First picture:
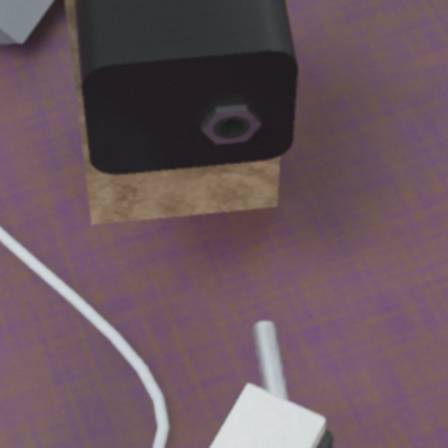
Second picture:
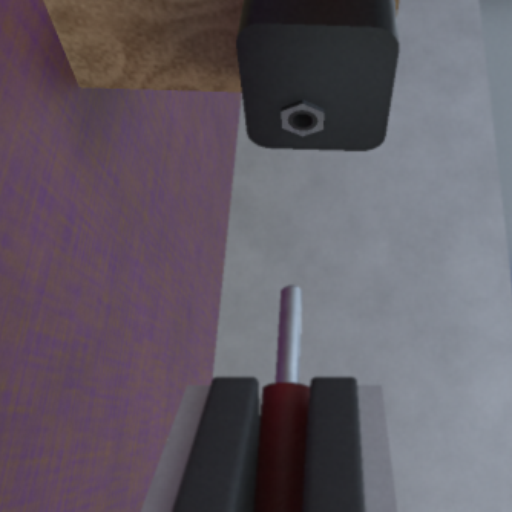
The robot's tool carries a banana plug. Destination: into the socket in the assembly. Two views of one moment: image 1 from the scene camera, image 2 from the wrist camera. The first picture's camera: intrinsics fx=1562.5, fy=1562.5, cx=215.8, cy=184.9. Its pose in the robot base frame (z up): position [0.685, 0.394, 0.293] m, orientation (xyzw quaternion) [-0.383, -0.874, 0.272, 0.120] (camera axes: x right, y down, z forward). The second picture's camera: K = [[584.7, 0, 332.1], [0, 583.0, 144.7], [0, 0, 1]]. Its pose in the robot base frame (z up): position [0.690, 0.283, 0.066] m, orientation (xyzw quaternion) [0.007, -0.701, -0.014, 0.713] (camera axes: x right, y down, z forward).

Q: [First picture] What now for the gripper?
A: It's lined up and straight, so push it straight in.
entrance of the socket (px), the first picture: (231,127)
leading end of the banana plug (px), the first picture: (263,324)
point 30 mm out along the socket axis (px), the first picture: (252,264)
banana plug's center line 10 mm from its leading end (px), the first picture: (272,376)
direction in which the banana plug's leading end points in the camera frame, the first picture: [-0.14, -0.81, 0.57]
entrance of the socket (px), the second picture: (302,120)
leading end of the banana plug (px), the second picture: (291,288)
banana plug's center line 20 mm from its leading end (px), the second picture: (286,402)
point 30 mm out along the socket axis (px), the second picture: (296,232)
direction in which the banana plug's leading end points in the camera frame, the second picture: [0.00, -0.78, 0.63]
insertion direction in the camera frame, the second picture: [0.01, -0.77, 0.64]
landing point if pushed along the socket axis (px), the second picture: (301,121)
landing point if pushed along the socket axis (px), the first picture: (232,127)
